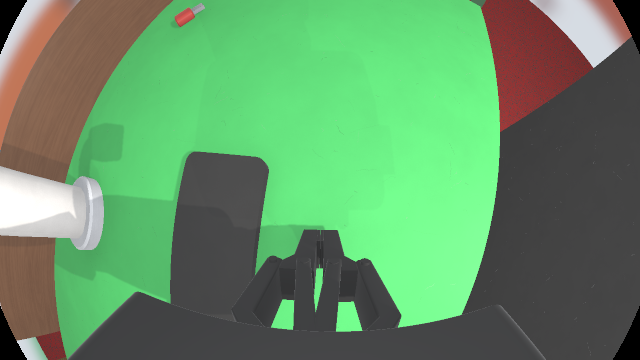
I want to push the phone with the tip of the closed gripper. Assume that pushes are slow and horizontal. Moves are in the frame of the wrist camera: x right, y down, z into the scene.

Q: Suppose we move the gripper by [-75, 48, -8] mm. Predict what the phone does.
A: It slides, and turns clockwise by about 25° (seen from above).

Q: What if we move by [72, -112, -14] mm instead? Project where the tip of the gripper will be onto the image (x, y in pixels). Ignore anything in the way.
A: [423, 81]
